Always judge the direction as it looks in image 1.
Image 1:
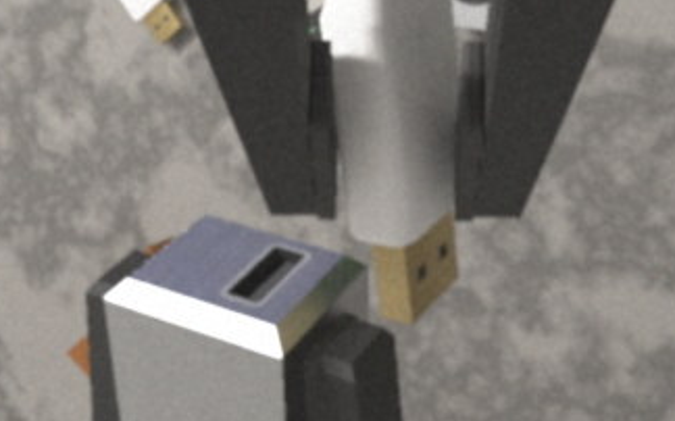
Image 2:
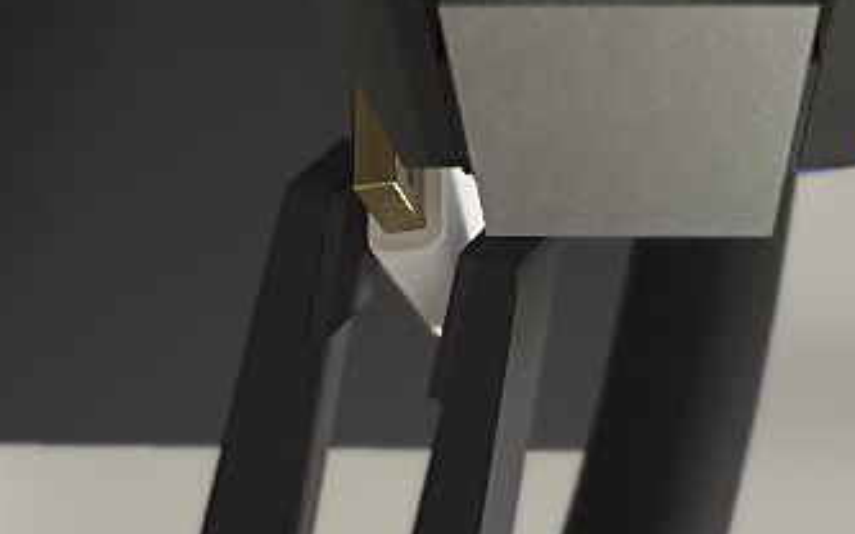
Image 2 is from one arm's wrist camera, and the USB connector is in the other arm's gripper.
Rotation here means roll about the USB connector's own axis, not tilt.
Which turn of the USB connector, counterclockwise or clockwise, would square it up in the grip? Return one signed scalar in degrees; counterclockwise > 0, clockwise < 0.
31

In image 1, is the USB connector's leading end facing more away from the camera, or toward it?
away

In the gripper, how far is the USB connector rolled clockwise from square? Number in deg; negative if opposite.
31
